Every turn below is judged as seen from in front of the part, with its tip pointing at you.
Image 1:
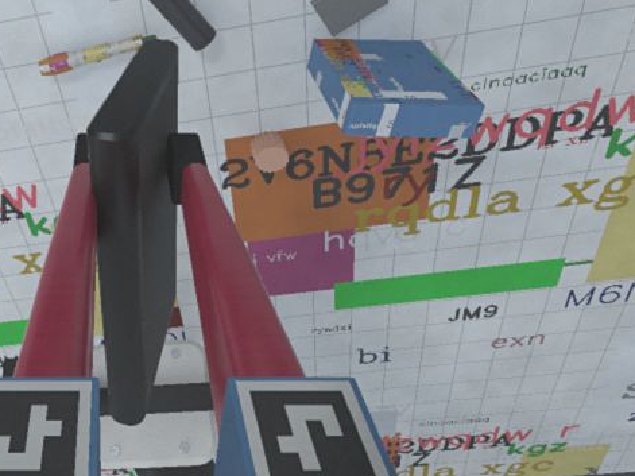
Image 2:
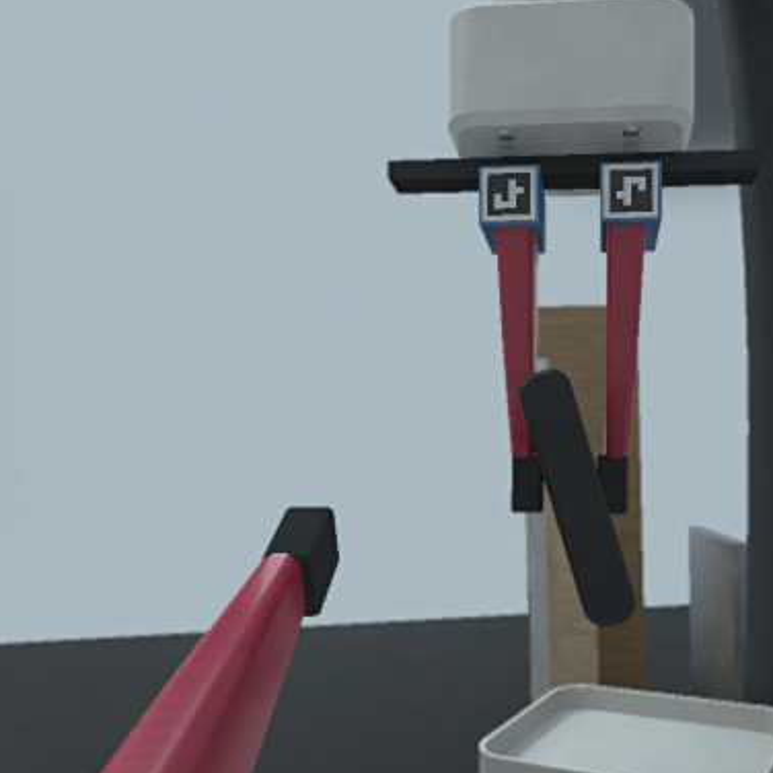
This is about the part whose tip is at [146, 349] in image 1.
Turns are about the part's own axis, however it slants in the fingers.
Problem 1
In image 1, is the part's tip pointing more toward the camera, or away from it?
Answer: Away

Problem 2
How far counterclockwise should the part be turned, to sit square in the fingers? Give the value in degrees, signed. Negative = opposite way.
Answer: -17
